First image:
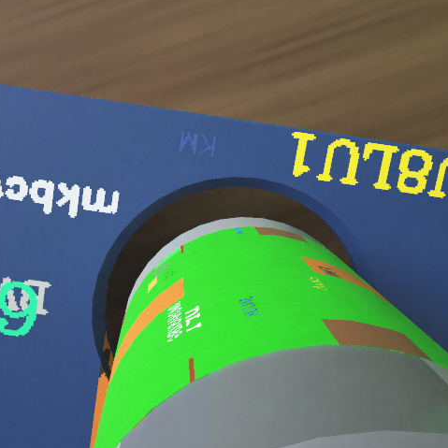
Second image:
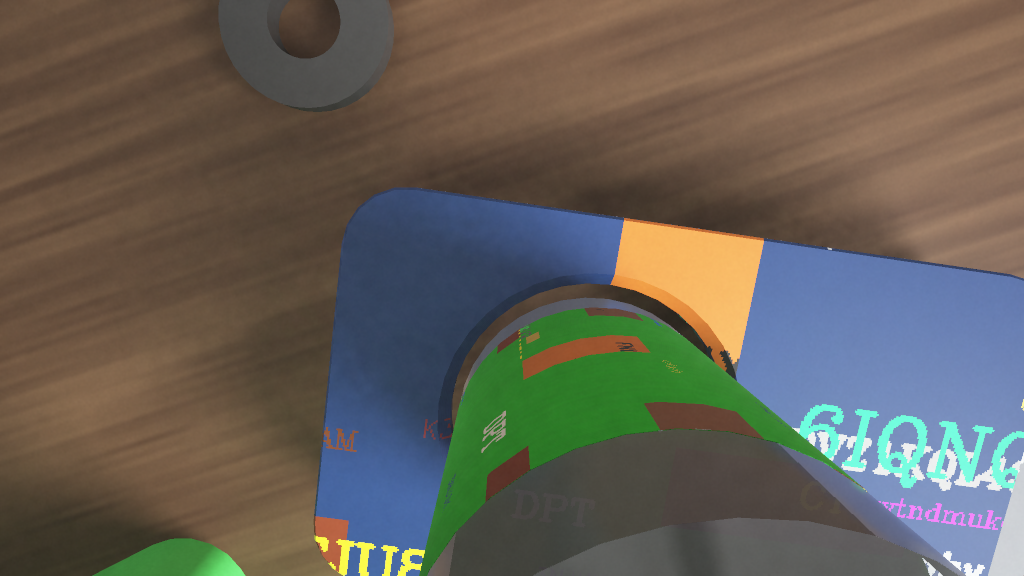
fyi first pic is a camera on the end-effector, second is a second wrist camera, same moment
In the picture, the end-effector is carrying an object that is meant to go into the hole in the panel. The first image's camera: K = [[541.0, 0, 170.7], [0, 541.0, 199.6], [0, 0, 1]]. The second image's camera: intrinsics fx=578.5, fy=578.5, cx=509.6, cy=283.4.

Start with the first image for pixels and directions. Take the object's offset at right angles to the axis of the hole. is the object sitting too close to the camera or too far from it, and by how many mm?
too far from the camera, 1.8 mm
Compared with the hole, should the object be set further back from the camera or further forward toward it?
Further forward
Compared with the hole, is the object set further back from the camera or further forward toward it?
Further back
